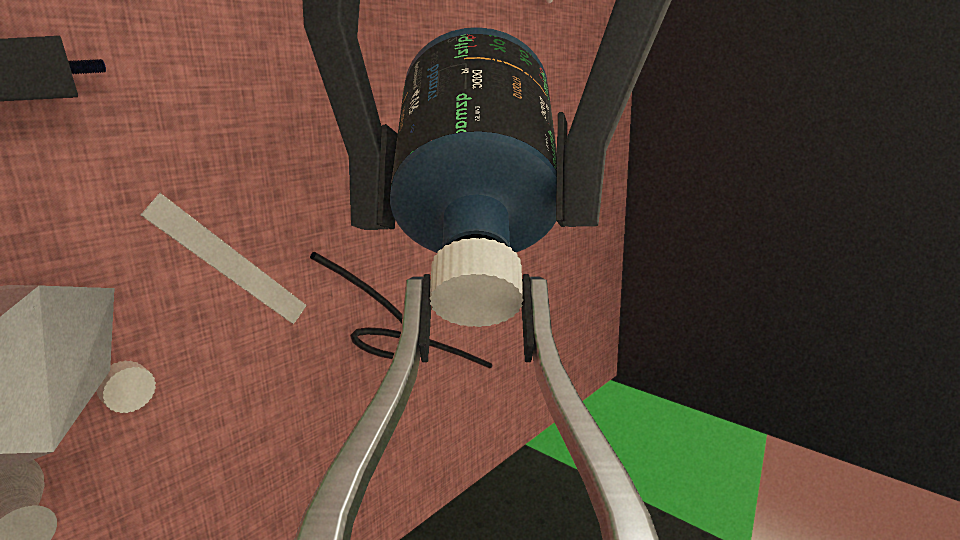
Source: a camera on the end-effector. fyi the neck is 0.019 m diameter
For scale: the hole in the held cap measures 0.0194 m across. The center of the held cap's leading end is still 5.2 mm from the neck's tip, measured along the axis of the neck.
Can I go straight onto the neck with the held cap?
Yes. It's lined up and straight, so guide it straight on.
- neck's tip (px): (476, 252)
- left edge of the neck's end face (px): (442, 252)
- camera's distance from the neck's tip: 15.9 cm
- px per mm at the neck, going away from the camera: 2.3
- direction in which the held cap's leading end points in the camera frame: [0.00, -0.79, 0.61]
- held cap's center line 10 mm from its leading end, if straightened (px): (476, 297)
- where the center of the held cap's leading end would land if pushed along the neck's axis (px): (476, 252)
